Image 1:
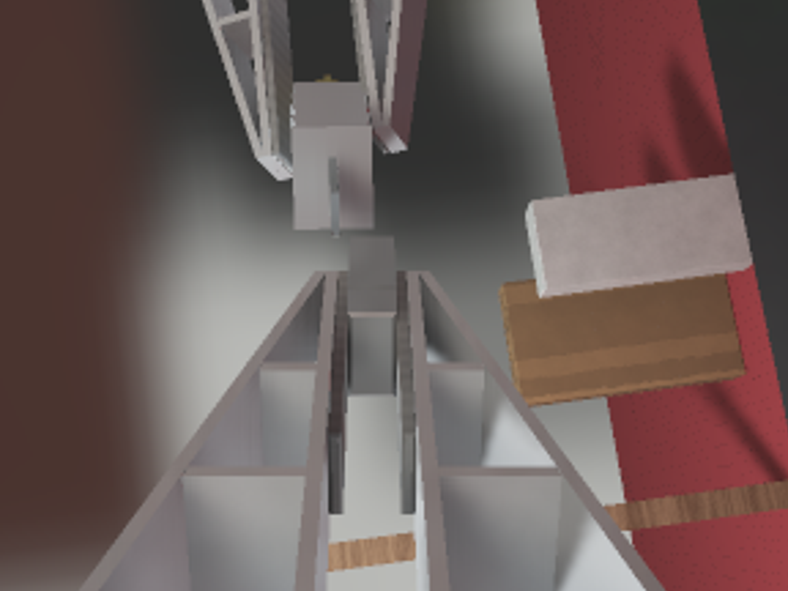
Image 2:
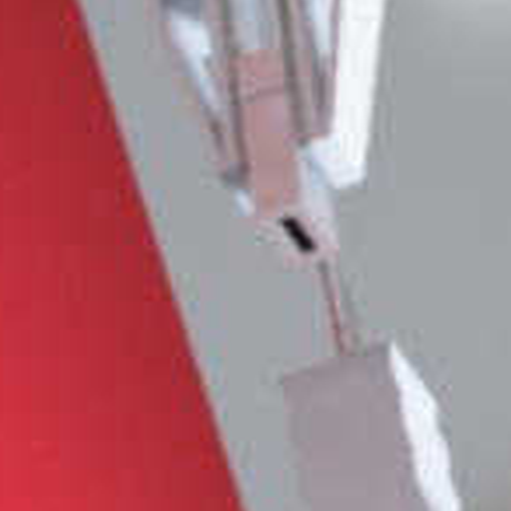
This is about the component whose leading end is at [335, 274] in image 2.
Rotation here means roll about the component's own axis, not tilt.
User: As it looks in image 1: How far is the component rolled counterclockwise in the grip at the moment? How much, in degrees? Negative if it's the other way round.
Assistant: -18
